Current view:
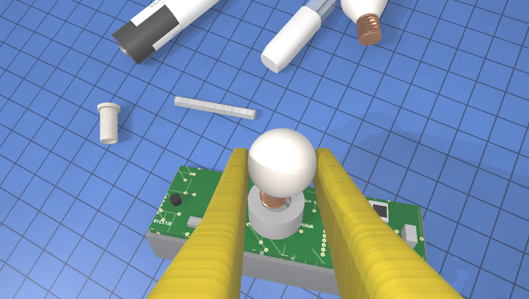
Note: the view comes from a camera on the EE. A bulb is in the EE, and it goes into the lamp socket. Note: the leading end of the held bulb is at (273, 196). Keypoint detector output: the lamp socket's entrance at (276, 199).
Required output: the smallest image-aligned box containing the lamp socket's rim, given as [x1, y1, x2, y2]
[261, 186, 291, 212]

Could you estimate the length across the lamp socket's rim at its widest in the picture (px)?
30 px

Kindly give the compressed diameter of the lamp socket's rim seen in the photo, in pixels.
25 px

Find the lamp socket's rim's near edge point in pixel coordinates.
(275, 212)

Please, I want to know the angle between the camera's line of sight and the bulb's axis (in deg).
28.1 degrees

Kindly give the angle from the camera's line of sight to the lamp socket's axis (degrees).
34.8 degrees

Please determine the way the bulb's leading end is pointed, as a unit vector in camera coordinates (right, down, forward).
[-0.10, 0.57, 0.81]

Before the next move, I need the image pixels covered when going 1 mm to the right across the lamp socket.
2.3

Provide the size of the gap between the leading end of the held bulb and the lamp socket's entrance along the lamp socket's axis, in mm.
2.3 mm

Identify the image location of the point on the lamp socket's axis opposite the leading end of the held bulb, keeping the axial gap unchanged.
(276, 196)

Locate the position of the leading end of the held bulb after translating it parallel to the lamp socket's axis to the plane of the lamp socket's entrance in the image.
(273, 199)

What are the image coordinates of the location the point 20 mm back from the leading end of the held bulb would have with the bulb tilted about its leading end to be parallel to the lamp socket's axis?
(274, 166)

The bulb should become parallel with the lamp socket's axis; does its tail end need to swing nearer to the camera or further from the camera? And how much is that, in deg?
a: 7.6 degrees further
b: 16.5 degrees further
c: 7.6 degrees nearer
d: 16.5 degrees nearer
a

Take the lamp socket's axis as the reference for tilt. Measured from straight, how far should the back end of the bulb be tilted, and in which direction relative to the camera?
7.6°, away from the camera

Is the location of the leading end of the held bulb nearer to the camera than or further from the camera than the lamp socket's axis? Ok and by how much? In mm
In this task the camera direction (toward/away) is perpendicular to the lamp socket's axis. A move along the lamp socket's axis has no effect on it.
nearer, 0.4 mm

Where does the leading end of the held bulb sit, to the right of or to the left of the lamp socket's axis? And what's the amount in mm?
left, 1.4 mm
